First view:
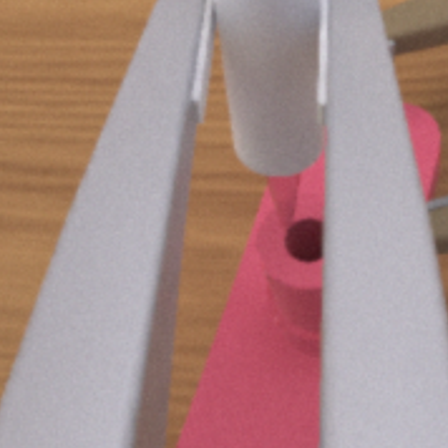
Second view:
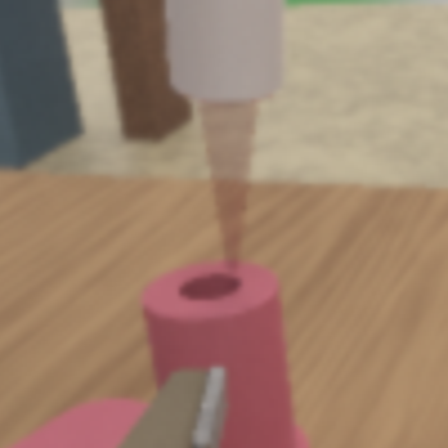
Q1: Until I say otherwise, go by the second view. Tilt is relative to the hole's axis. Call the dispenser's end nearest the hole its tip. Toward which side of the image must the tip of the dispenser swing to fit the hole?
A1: Right
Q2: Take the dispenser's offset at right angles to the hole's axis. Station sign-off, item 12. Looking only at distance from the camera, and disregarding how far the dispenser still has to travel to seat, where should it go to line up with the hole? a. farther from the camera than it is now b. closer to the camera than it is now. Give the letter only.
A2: b
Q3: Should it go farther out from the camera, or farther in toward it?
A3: Farther in toward the camera, 2.9 mm.
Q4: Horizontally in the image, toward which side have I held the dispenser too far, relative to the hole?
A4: The right.
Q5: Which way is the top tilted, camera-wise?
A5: Toward the camera.
